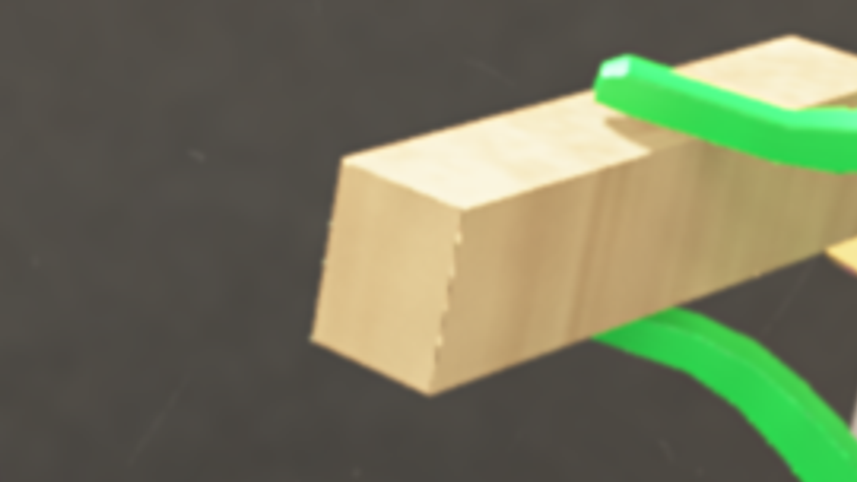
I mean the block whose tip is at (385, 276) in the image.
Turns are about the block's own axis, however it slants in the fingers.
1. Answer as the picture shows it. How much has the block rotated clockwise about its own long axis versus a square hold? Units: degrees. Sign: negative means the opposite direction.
-10
